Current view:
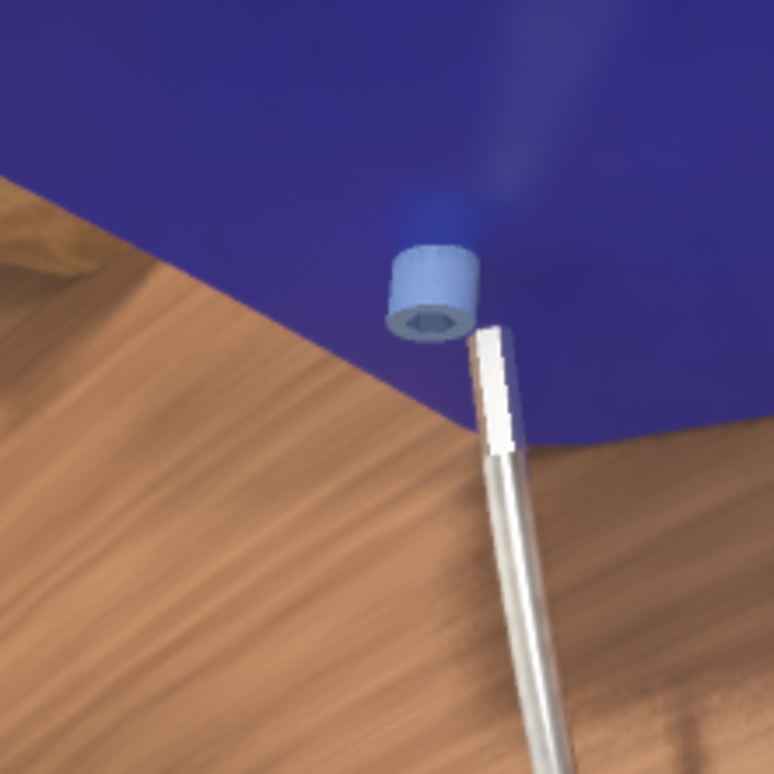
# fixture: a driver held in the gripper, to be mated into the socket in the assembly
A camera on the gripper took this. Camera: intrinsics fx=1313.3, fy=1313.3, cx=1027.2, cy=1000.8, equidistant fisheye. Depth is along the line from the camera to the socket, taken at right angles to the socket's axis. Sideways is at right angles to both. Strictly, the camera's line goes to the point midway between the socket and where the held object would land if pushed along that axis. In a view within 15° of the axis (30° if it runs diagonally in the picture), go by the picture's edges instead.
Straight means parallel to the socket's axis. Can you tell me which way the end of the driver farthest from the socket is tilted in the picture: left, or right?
Right
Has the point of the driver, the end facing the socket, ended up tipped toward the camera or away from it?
Toward the camera
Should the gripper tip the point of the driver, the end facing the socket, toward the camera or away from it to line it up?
Away from it
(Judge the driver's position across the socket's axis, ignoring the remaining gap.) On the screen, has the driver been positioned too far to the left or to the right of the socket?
It has been positioned too far to the right.
